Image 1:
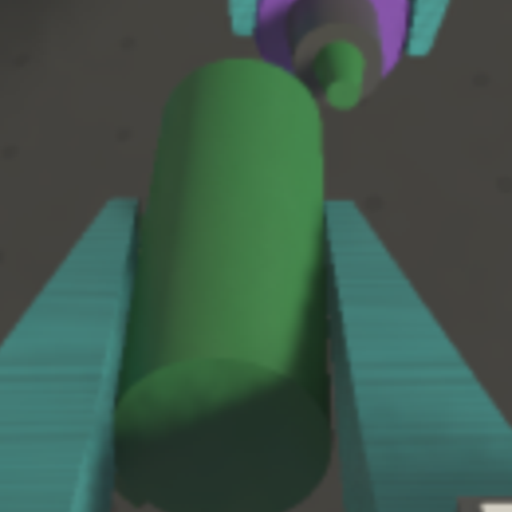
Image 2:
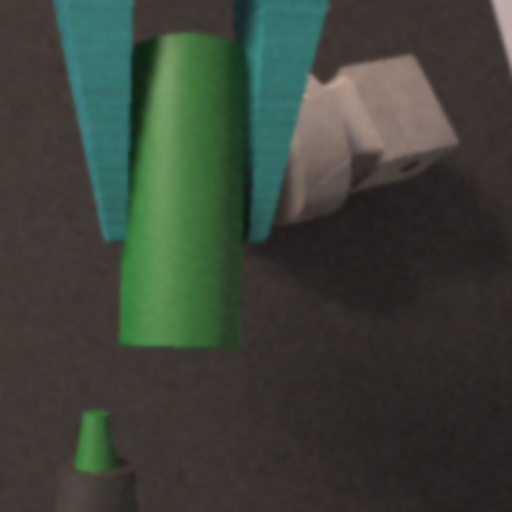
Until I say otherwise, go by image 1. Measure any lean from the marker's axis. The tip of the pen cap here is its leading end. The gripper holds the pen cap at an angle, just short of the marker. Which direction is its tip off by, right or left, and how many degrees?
Right, 2.7 degrees
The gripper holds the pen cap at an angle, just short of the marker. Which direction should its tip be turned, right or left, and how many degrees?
Left, 2.7 degrees
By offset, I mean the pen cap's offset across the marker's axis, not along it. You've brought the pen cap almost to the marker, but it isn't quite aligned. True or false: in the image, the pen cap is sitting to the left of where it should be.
True
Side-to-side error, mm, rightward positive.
-10.0 mm
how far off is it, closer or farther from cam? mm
closer, 1.8 mm
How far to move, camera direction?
1.8 mm away from the camera.
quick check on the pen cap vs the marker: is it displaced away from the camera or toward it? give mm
toward the camera, 1.8 mm
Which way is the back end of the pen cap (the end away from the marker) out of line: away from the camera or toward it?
Away from the camera
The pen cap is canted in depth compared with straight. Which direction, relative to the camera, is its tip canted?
Toward the camera
